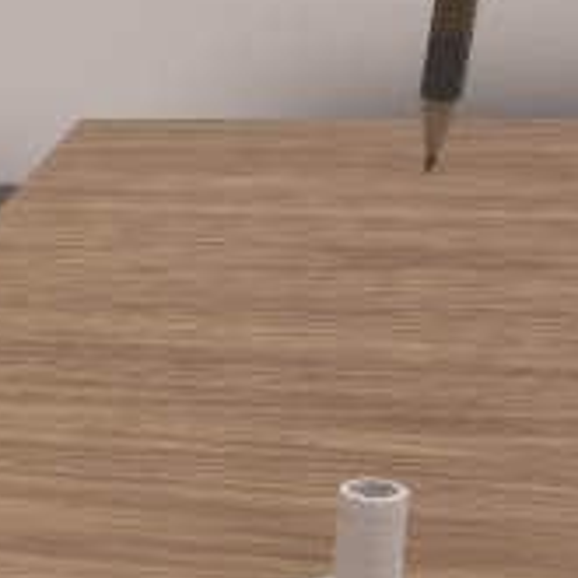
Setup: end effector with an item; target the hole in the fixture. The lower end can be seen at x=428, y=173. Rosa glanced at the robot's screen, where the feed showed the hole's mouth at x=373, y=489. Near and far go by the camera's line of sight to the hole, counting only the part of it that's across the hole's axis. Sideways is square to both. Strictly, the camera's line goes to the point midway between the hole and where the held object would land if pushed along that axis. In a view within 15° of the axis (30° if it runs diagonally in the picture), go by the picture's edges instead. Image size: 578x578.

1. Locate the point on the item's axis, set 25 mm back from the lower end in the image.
x=449, y=40
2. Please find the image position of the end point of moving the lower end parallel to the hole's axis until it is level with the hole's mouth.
x=402, y=506
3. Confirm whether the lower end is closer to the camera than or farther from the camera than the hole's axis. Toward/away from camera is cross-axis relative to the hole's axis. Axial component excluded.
closer
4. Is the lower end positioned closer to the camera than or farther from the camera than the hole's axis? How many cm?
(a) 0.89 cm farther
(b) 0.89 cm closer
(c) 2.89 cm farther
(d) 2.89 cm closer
b
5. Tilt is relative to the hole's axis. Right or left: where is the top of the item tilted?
right
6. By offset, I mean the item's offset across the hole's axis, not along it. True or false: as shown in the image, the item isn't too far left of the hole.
True
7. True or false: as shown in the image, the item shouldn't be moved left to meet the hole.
False
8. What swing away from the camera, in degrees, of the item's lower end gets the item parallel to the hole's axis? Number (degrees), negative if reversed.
-5
